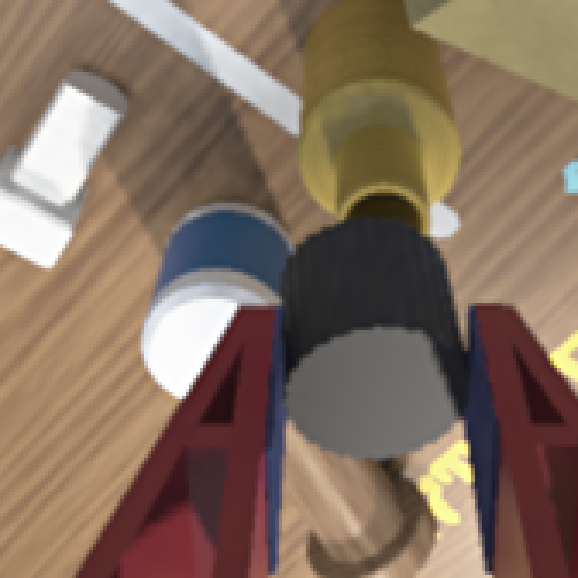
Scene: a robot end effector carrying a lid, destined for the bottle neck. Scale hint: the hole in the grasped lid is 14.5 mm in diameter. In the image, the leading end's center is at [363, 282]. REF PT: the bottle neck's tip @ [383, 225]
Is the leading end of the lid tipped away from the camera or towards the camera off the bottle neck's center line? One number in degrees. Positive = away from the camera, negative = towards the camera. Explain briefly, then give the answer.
Leading end at [363, 282]
10 mm back along its center line: [371, 342]
If it were straight, that would be at [365, 331]
The difference has a component of 12.3 px away from the camera
At about 7.39 px/mm, that's 12.3 / 7.39 = 1.7 mm
Its rear end leans asin(1.7 / 10) = 10° that way, so its leading end points towards the camera
So: -10

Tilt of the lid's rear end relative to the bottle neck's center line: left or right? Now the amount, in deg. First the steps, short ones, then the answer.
Leading end at [363, 282]
10 mm back along its center line: [371, 342]
If it were straight, that would be at [365, 331]
The difference has a component of 5.6 px right
At about 8.87 px/mm, that's 5.6 / 8.87 = 0.6 mm
Its rear end leans asin(0.6 / 10) = 3° that way, so its leading end points left
So: 3° right

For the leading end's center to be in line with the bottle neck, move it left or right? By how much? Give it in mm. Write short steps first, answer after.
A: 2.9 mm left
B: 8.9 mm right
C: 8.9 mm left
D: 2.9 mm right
Leading end at [363, 282], bottle neck at [383, 225]
Gap along the axis ≈ 26.3 mm
Pushed straight on, it lands at [360, 178]
Its miss has a component of 20.6 px left
Scale that way ≈ 7.05 px/mm
Offset = 20.6 / 7.05 = 2.9 mm
So: D

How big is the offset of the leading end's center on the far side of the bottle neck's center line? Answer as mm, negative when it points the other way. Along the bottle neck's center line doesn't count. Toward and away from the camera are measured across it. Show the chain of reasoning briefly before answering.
Leading end at [363, 282], bottle neck at [383, 225]
Gap along the axis ≈ 26.3 mm
Pushed straight on, it lands at [360, 178]
Its miss has a component of 47.8 px towards the camera
Scale that way ≈ 6.18 px/mm
Offset = 47.8 / 6.18 = 7.7 mm
So: -7.7
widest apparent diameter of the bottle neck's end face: 97 px
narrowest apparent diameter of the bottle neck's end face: 83 px
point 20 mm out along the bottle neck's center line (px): [388, 305]
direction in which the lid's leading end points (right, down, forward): [-0.06, -0.54, 0.84]
